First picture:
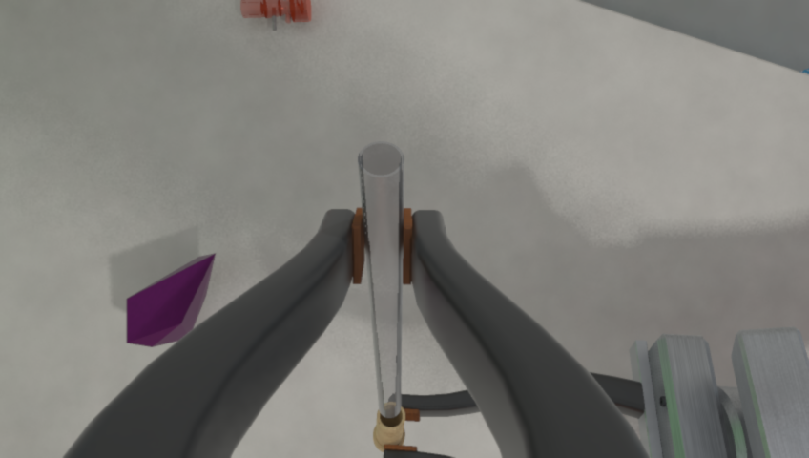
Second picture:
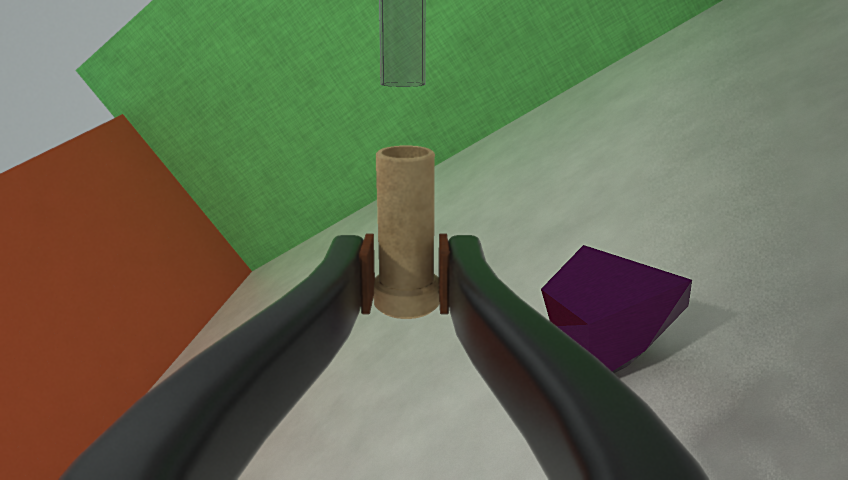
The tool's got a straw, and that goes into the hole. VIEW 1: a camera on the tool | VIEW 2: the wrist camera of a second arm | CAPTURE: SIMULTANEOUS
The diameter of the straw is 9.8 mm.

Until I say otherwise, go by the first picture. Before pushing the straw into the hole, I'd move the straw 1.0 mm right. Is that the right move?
Not yet. Swing the straw's tail end 2.3° right, pivoting on its leading end. Then make that move, and push it straight in.
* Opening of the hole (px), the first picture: (391, 415)
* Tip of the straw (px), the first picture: (389, 406)
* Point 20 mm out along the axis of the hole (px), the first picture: (392, 402)
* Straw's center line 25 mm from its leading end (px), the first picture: (389, 387)
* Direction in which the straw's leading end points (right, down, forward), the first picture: [-0.01, 0.55, 0.84]
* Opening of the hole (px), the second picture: (405, 152)
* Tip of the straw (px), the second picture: (402, 84)
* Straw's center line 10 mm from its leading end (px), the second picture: (402, 36)
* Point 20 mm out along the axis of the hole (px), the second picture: (404, 60)
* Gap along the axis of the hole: 14.8 mm
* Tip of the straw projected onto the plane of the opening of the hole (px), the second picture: (403, 151)
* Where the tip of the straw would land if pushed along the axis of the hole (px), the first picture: (388, 416)

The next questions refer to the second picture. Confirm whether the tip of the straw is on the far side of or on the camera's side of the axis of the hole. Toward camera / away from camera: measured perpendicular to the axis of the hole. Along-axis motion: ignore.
Far side

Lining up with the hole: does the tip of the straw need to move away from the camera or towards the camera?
Towards
